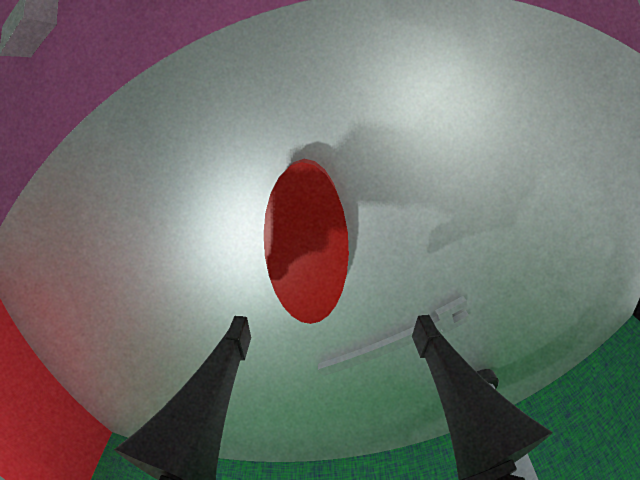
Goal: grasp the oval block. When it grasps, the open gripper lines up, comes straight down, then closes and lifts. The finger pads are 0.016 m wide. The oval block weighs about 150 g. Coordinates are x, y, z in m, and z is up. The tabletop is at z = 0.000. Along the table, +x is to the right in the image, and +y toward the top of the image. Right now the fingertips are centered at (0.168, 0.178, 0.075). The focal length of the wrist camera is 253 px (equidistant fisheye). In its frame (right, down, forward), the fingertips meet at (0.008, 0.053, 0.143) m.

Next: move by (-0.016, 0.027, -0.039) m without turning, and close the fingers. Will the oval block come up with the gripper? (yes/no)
no
